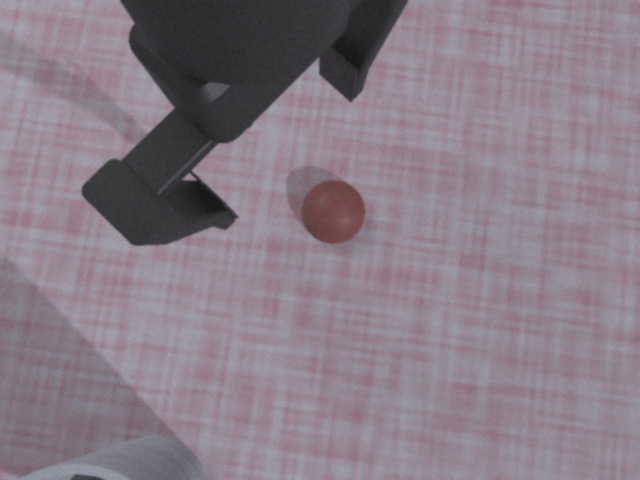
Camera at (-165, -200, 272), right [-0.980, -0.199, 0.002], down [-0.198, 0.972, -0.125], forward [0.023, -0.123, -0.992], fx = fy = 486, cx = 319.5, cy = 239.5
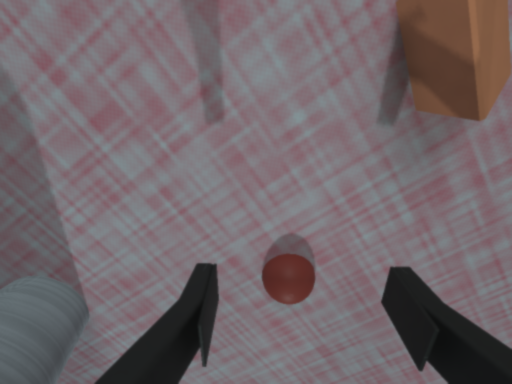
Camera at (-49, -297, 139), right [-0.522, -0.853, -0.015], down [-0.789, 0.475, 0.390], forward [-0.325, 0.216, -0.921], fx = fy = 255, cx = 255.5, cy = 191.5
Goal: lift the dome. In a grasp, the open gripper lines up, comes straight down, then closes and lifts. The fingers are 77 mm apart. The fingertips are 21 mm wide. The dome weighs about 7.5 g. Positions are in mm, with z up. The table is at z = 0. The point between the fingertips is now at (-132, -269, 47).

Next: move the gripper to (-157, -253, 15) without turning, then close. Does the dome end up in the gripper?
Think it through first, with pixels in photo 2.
Open fingertips: (226, 283) and (350, 285)
Their height above the table: 15 mm
Way in: clear.
The fingers overlap it by 3 mm from their tips.
They meet a corner or a slope.
That's too steep for friction to hold.
Answer: No
